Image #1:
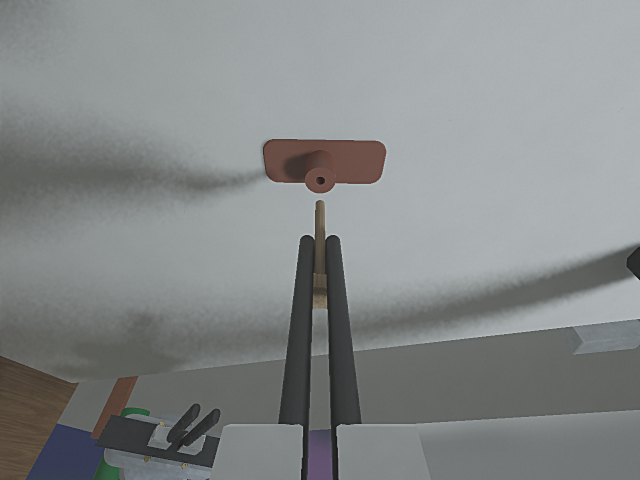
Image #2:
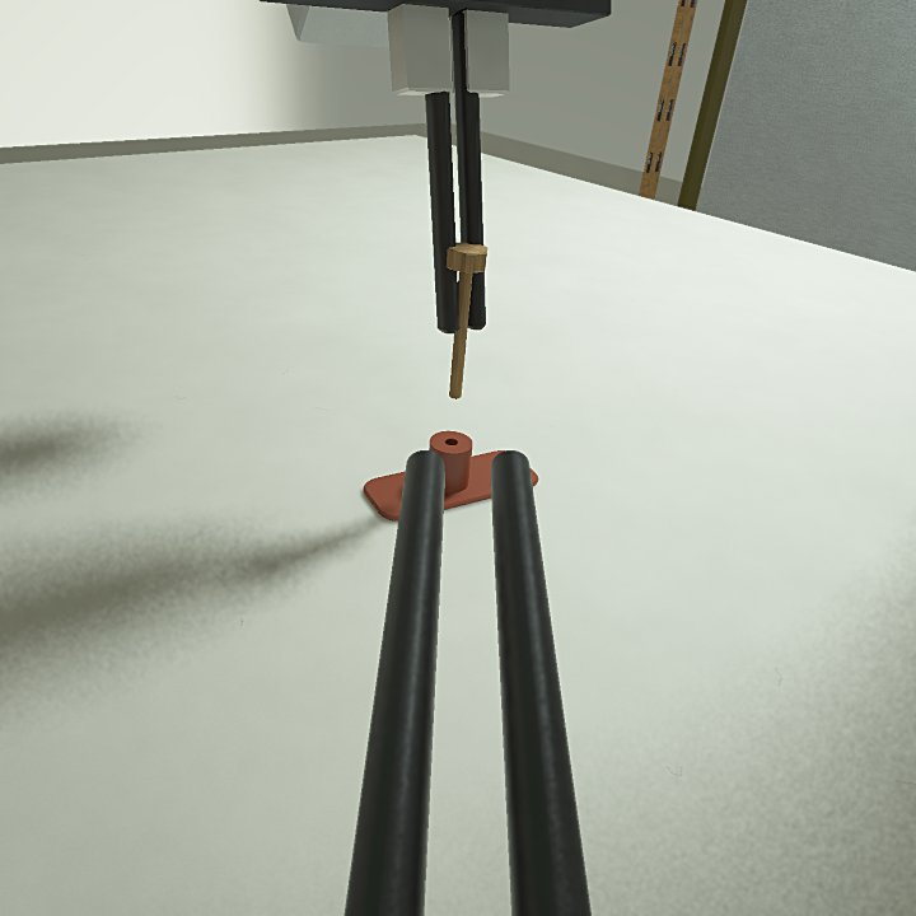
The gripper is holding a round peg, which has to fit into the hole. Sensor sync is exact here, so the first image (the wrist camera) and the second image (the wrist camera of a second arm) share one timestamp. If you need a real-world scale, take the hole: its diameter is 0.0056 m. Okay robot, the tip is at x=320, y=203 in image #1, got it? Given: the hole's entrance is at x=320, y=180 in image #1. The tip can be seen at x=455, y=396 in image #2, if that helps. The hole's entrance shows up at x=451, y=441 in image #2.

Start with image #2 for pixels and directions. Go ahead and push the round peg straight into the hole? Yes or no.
Yes. It's lined up and straight, so push it straight in.
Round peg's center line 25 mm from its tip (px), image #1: x=320, y=234
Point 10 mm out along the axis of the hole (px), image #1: x=320, y=190
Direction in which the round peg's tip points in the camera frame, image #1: [0.00, -0.71, 0.71]
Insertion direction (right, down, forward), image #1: [0.00, -0.71, 0.70]
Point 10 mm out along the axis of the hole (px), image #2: x=453, y=421
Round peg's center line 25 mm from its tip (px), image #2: x=459, y=340
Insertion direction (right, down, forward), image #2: [-0.09, 0.84, 0.53]
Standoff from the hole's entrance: 22 mm
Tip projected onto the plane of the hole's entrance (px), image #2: x=451, y=441
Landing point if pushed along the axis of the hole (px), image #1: x=320, y=180
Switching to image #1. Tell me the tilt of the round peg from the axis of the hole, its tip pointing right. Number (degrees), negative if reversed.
0
